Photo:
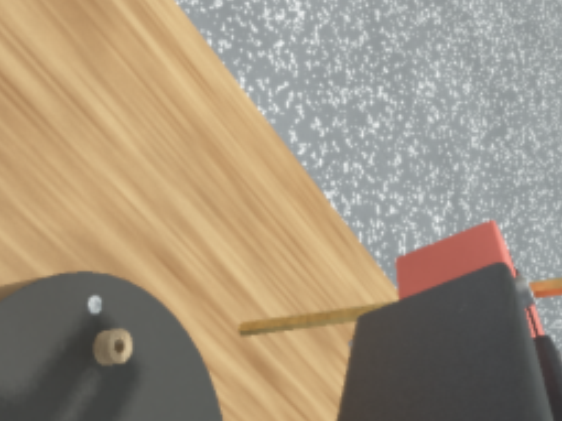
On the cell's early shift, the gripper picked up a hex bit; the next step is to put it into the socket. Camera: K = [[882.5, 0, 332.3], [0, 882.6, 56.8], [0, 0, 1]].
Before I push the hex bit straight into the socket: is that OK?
Yes. It's lined up and straight, so slide it straight in.
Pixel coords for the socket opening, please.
(120,345)
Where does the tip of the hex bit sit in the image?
(241,329)
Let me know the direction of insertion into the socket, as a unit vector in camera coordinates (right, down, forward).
[-0.85, 0.25, 0.46]
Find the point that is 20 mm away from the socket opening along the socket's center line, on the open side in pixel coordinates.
(188,336)
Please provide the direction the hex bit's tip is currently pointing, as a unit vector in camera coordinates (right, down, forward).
[-0.85, 0.25, 0.46]
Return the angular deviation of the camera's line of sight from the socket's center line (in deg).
46.5
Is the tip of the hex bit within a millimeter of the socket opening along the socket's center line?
no
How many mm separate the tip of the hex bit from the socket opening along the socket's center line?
35 mm
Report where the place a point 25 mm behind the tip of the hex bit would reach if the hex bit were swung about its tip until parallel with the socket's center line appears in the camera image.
(342,315)
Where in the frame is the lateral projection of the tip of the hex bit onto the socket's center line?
(241,329)
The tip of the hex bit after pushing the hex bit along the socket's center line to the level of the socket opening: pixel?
(120,345)
